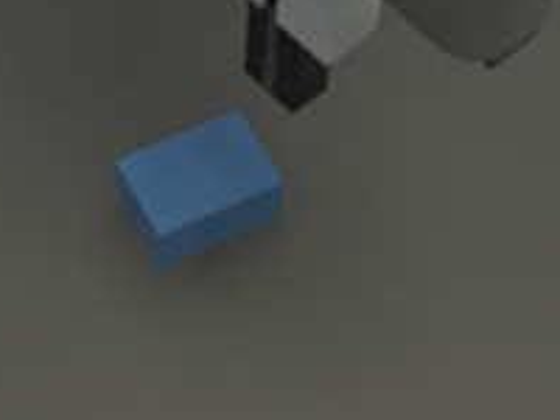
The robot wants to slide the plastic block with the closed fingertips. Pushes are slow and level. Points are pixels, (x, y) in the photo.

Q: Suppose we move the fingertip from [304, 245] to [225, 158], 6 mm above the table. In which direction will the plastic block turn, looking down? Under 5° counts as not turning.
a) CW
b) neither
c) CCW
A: c
